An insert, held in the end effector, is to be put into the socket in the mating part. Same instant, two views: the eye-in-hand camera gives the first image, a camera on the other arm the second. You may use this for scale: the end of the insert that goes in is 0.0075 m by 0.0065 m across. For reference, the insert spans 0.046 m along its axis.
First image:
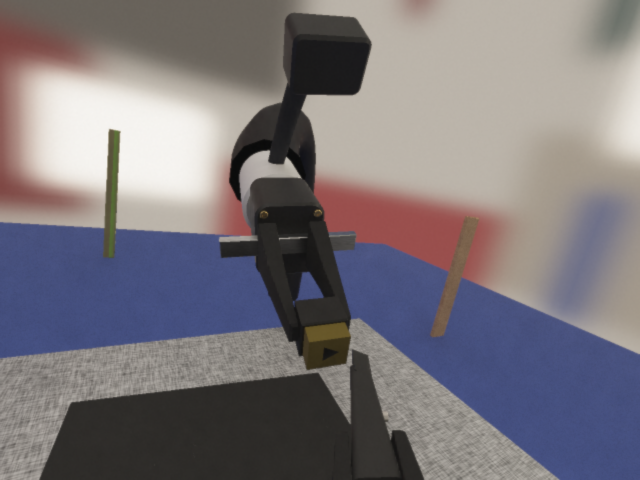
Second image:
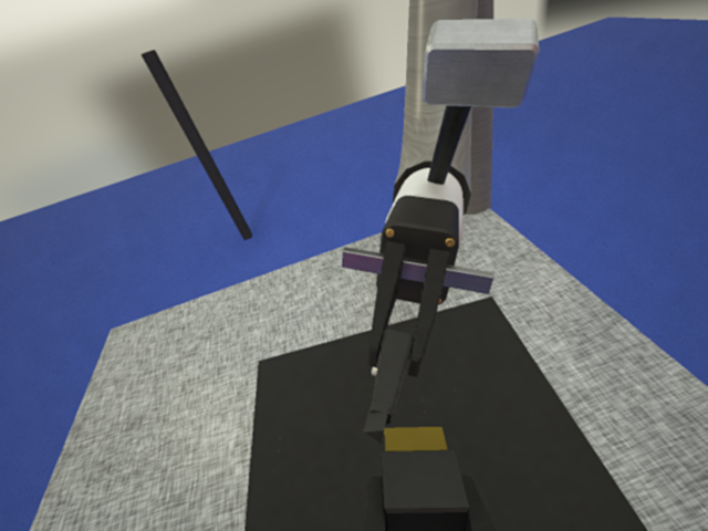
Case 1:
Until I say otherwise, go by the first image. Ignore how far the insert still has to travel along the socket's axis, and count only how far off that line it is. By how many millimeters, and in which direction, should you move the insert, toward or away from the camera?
3.8 mm toward the camera
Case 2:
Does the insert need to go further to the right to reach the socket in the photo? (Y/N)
N
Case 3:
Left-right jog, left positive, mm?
10.6 mm
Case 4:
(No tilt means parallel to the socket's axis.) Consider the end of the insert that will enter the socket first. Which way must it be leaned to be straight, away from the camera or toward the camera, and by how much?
Toward the camera, 7°
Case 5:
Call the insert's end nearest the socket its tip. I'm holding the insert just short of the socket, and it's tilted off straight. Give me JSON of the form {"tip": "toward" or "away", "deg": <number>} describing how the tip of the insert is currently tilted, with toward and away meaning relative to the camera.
{"tip": "away", "deg": 7}
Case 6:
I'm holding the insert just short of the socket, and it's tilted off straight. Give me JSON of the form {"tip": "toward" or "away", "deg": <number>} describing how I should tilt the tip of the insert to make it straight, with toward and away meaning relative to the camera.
{"tip": "toward", "deg": 7}
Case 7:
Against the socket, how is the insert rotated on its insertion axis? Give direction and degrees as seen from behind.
Anticlockwise 7°
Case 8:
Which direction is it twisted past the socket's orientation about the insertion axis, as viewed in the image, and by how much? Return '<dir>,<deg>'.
counterclockwise,7
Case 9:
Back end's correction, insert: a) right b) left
a
